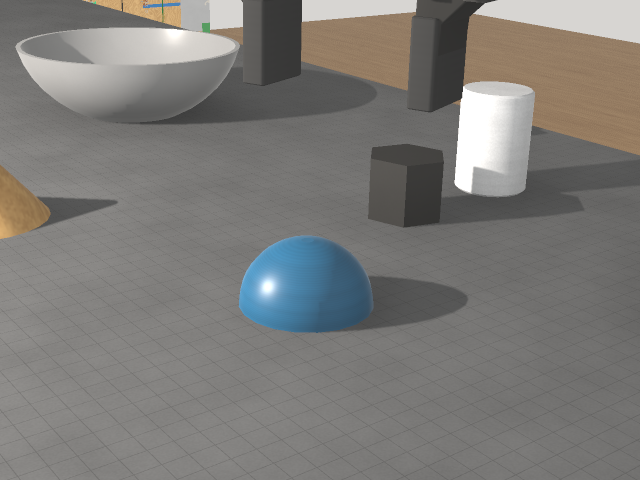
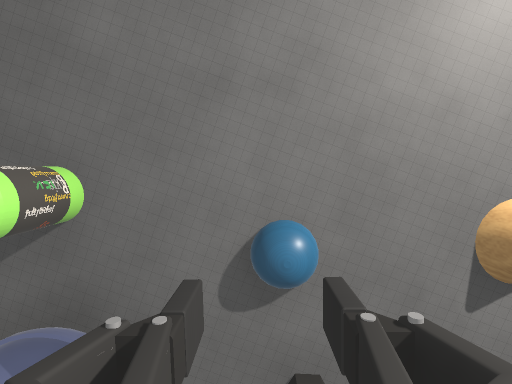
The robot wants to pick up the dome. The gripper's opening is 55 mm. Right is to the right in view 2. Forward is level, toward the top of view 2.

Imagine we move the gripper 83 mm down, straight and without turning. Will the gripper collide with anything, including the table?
Yes

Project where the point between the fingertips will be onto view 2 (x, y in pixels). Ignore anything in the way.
(261, 251)

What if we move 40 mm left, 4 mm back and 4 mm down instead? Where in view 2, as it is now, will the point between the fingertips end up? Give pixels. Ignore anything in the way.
(178, 308)
